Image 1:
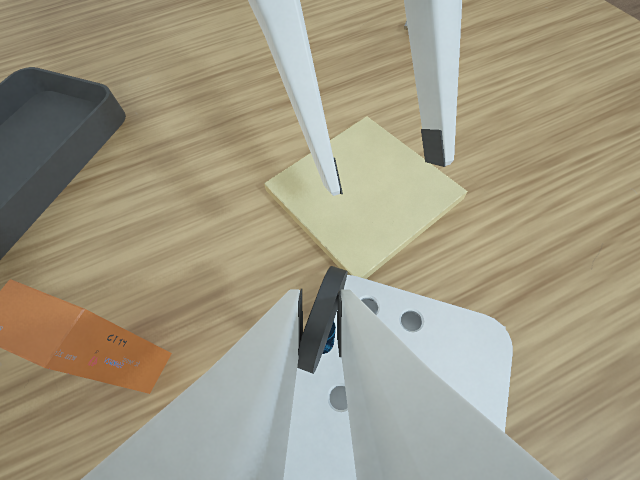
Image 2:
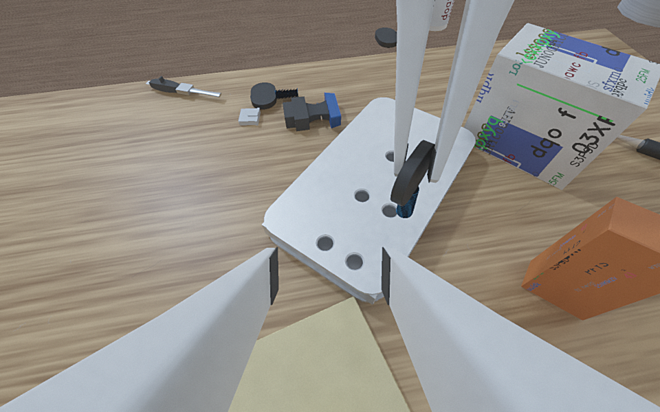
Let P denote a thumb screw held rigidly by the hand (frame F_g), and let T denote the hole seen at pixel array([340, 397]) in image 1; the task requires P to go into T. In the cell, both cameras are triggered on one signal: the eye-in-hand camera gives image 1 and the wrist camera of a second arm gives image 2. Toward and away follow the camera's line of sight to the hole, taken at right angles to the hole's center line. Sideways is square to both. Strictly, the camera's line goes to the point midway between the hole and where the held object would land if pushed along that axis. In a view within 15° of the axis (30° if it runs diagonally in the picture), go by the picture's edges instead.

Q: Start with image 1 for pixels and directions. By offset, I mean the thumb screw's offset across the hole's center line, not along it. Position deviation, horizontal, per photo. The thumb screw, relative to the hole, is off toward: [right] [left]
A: Left

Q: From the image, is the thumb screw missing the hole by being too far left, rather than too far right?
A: Yes

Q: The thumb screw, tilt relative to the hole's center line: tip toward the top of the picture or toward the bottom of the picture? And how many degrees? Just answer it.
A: down, 0.1 deg

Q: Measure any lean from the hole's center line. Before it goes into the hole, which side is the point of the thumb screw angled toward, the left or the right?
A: It's angled toward the left.

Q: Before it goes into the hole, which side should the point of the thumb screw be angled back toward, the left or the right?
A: It should be angled back toward the right.

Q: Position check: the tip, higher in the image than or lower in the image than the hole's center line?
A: higher
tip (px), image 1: [322, 342]
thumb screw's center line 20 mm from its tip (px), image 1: [322, 329]
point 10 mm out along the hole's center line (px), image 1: [340, 394]
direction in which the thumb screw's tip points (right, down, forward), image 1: [0.00, 0.49, 0.87]
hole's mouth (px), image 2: [390, 210]
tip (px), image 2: [404, 211]
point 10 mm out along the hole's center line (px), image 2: [392, 202]
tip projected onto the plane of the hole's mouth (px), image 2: [396, 235]
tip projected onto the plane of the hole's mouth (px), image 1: [325, 356]

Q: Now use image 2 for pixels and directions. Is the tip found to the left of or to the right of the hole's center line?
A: right

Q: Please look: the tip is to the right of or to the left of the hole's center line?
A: right
